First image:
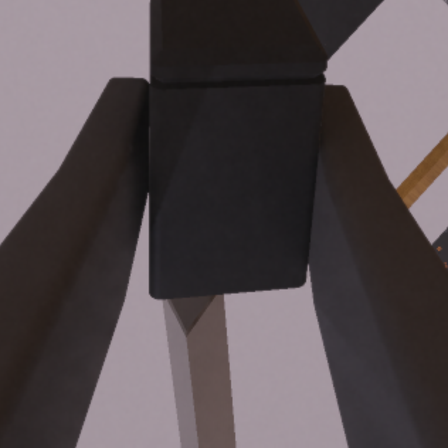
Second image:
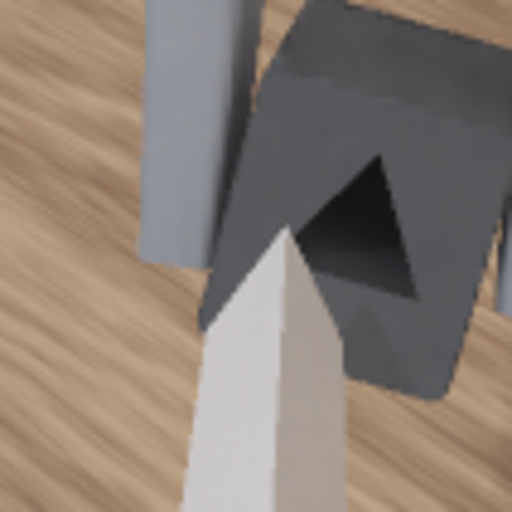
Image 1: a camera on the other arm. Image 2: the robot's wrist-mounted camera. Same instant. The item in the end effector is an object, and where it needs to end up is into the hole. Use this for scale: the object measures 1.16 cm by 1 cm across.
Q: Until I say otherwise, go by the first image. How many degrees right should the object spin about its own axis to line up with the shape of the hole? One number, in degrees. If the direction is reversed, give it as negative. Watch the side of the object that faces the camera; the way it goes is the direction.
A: +9.0
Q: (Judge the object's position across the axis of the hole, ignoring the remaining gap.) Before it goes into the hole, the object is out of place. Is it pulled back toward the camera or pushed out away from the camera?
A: Pushed out
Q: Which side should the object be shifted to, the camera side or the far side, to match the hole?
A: The camera side, 1.4 mm.
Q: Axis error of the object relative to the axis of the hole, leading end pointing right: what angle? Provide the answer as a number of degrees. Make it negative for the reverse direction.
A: -5.6
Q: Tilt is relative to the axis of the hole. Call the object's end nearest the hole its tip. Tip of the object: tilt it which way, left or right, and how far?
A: 5.6° to the right
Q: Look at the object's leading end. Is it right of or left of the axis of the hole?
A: Left
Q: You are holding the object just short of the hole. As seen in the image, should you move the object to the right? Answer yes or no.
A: Yes
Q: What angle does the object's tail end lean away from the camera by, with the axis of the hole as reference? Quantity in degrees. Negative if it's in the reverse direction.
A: +2.8
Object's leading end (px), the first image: x=189, y=301
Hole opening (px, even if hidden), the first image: x=221, y=231
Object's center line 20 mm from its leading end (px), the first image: x=198, y=378
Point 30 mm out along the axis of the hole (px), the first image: x=215, y=363
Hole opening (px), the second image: x=356, y=237
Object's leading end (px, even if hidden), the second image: x=279, y=298
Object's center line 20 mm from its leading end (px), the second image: x=273, y=395
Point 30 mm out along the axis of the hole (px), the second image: x=326, y=345
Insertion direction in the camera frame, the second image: [0.07, -0.23, 0.97]
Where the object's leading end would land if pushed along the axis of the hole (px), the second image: x=299, y=242
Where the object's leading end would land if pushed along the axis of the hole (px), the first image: x=192, y=224
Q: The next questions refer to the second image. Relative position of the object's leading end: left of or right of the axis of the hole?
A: Left
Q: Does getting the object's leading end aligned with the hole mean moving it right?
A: Yes
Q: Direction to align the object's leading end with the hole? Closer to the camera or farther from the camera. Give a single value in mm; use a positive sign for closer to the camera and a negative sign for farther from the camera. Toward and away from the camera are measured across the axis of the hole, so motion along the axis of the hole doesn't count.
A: +2.1
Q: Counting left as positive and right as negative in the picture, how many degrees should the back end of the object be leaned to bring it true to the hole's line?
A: 6.0°
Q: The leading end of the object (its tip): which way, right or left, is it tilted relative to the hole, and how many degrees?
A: Left, 6.0°
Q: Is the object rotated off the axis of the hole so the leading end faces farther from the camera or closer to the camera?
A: Closer
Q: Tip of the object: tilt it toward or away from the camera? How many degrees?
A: Away, 1.9°
